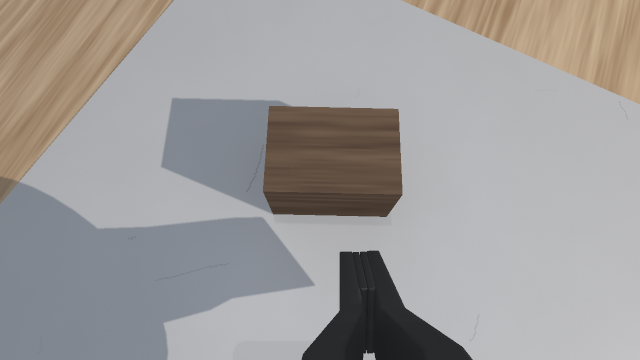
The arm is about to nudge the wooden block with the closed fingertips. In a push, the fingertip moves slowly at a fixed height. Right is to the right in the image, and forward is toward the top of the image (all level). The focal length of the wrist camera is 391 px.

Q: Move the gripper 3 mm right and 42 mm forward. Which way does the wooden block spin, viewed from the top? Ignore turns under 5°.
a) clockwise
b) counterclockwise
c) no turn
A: b
